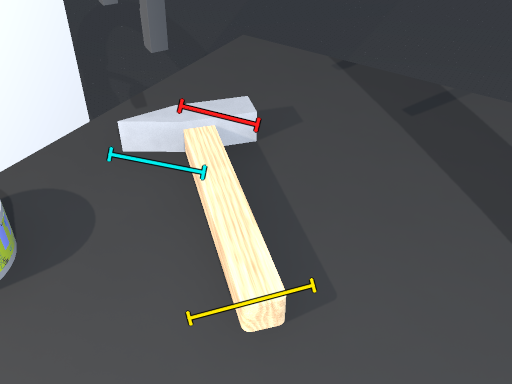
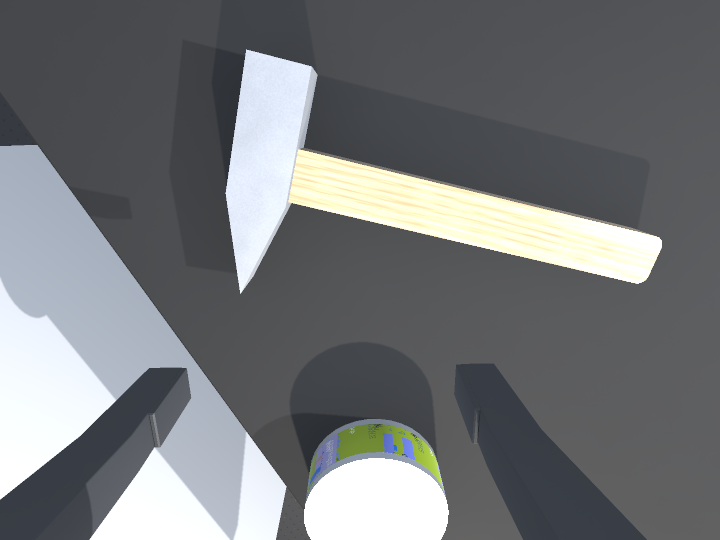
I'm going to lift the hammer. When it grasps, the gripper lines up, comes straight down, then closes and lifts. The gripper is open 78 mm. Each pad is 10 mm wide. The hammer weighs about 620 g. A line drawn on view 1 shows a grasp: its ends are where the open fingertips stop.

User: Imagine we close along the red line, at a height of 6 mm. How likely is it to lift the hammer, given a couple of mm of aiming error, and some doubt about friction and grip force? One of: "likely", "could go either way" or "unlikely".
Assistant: unlikely
